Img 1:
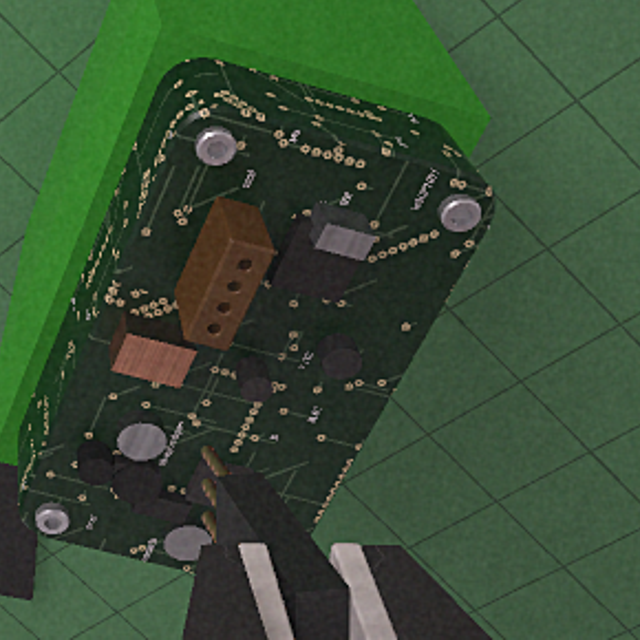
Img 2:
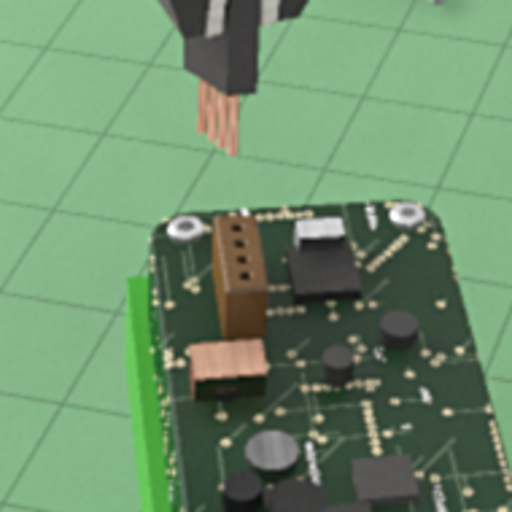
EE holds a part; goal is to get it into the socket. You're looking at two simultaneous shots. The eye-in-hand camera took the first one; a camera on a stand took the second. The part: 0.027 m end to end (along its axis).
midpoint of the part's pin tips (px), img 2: (217, 142)
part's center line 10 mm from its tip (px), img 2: (219, 72)
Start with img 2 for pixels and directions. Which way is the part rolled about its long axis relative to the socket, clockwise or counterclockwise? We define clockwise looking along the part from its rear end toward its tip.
counterclockwise
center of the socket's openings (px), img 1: (229, 298)
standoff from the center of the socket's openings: 26.0 mm
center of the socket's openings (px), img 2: (241, 251)
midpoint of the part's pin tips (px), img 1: (208, 501)
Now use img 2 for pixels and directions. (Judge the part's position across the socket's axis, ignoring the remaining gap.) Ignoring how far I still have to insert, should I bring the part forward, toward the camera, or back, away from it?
I should bring it back.
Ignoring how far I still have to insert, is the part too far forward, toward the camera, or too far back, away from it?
It's too far forward.
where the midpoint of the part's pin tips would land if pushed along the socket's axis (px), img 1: (172, 329)
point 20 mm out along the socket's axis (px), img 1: (265, 420)
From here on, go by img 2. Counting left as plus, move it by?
-4.1 mm
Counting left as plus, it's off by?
4.1 mm
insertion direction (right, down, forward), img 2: [-0.15, 0.83, 0.54]
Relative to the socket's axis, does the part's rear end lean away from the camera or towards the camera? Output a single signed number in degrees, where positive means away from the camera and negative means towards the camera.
22
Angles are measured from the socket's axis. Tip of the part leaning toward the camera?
Yes
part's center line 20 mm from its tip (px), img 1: (287, 626)
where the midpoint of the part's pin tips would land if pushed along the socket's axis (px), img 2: (210, 285)
